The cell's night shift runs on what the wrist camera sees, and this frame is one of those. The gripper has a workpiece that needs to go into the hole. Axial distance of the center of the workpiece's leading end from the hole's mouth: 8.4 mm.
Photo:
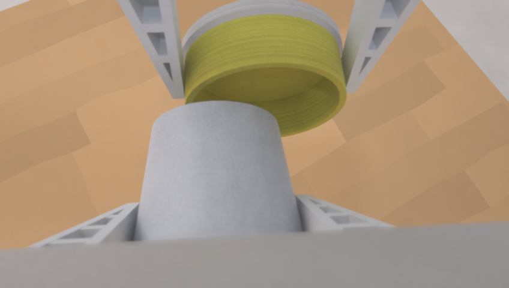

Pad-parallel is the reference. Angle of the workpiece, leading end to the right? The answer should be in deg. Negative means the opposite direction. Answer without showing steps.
0.0
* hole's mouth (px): (265, 107)
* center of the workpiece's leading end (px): (216, 130)
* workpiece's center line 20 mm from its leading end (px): (217, 182)
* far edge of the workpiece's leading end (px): (220, 153)
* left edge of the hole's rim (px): (192, 112)
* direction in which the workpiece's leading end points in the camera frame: [-0.07, -0.92, 0.38]
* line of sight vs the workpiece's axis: 65.3 degrees
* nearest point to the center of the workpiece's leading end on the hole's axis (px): (267, 127)
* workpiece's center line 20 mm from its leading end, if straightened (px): (218, 182)
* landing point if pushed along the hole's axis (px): (215, 110)
